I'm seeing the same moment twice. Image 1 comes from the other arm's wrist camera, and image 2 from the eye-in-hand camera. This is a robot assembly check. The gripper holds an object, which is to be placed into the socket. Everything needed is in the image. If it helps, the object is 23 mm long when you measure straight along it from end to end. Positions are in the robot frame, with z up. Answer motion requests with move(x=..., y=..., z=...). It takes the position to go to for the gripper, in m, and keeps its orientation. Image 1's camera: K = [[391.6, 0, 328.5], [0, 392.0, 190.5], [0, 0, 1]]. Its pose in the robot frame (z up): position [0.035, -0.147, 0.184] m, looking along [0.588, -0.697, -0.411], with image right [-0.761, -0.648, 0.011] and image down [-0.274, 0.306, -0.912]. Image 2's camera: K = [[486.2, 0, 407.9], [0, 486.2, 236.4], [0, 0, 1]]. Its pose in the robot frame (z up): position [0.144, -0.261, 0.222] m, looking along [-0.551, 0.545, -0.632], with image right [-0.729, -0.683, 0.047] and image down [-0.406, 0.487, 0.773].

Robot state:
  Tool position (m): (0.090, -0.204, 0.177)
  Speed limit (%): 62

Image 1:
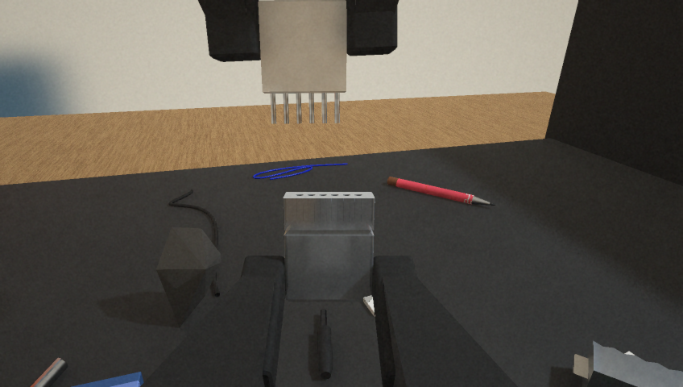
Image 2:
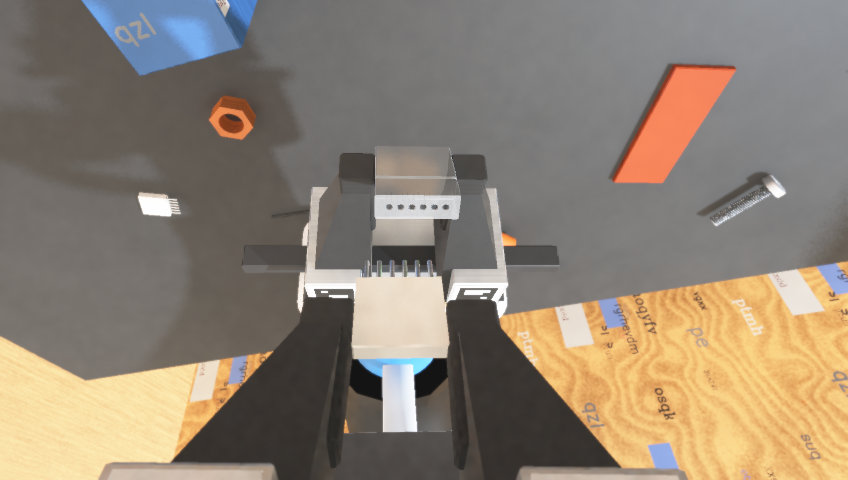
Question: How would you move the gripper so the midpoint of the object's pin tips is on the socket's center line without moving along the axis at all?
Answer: move(x=0.088, y=-0.209, z=0.176)
